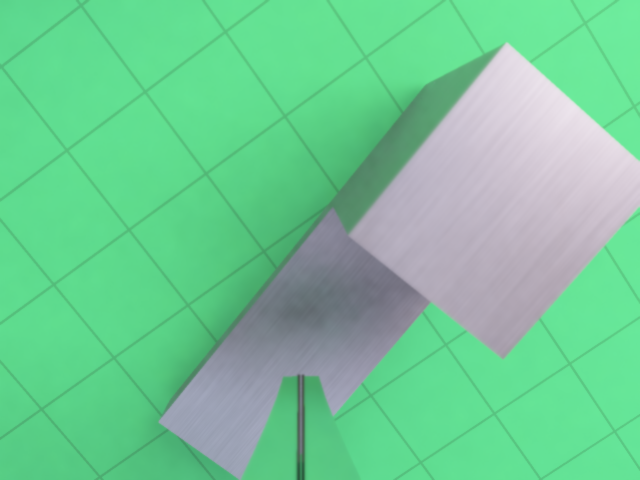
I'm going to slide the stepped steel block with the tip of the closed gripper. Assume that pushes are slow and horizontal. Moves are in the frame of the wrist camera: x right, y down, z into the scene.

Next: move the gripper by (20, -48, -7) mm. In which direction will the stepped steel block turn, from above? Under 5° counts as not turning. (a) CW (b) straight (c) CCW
a

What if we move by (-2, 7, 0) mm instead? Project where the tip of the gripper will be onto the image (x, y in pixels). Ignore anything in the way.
(294, 420)
